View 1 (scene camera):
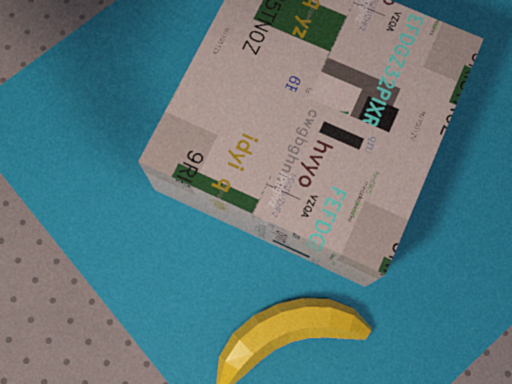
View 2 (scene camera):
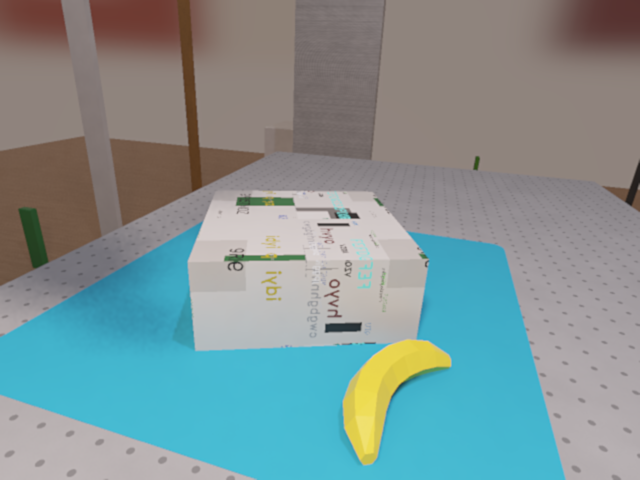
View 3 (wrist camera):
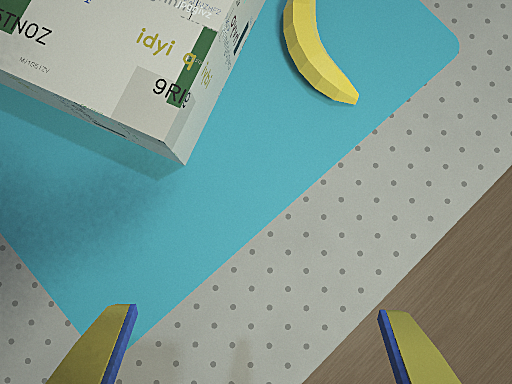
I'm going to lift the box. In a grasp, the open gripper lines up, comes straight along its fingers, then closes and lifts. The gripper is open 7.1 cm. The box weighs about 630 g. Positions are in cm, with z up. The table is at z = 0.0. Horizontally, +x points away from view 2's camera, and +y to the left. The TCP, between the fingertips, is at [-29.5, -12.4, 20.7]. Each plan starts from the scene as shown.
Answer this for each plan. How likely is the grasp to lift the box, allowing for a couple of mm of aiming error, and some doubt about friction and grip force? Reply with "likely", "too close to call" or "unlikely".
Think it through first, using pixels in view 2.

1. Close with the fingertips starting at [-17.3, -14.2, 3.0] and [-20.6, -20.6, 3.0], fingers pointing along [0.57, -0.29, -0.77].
Open fingertips: [170, 300] and [242, 326]
Their height above the table: 3.0 cm
Way in: clear.
The fingers overlap it by 1.5 cm from their tips.
They meet a corner or a slope.
That's too steep for friction to hold.
Answer: unlikely

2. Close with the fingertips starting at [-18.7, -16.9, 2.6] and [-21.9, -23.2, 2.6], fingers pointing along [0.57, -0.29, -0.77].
Open fingertips: [200, 315] and [277, 344]
Their height above the table: 2.6 cm
Way in: a finger hits the box at [192, 307].
Answer: unlikely
